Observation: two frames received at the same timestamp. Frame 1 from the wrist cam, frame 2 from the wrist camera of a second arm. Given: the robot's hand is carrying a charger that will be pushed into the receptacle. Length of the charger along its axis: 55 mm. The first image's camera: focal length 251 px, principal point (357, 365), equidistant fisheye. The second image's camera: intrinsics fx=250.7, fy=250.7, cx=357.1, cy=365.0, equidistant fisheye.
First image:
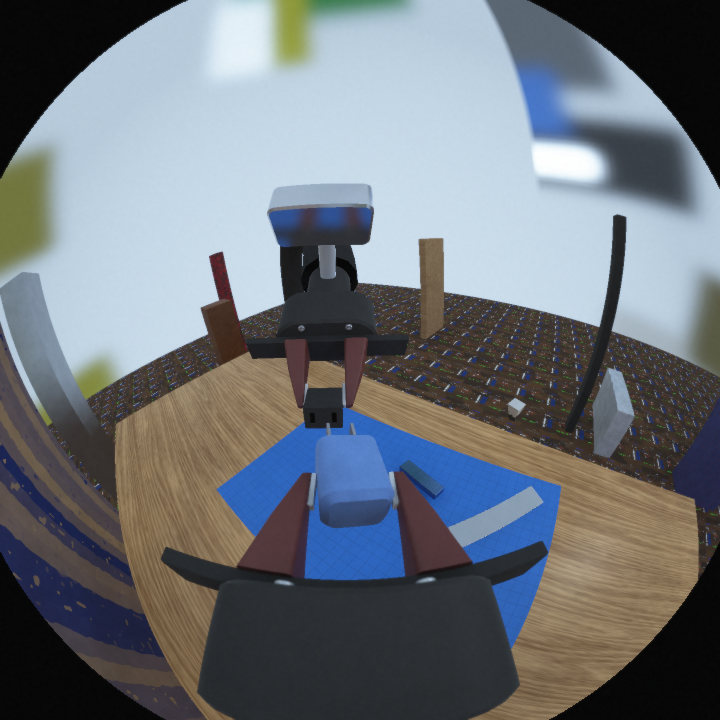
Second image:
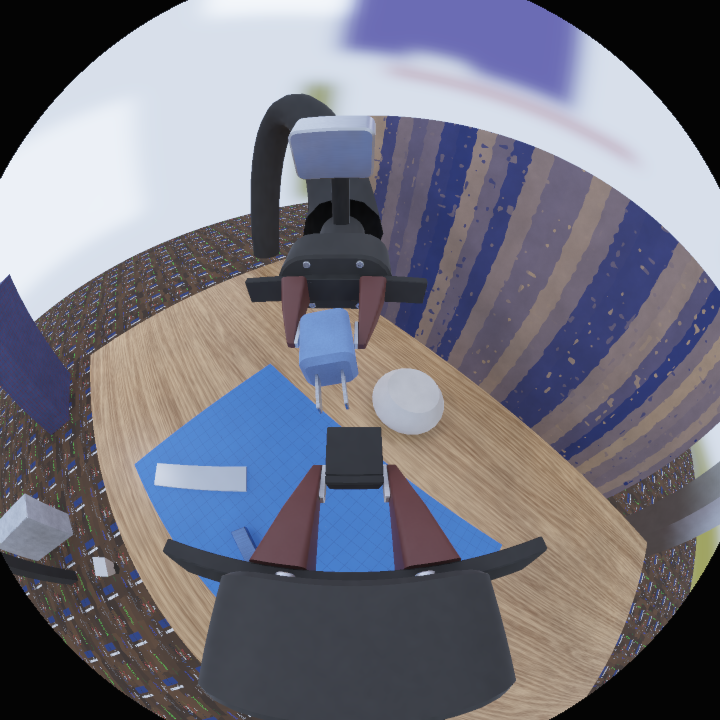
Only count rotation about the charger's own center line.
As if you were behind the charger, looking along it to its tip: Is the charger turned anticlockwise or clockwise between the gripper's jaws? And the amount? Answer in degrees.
7° clockwise
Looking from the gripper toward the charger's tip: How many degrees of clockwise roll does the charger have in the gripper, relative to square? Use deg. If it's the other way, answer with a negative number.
+7
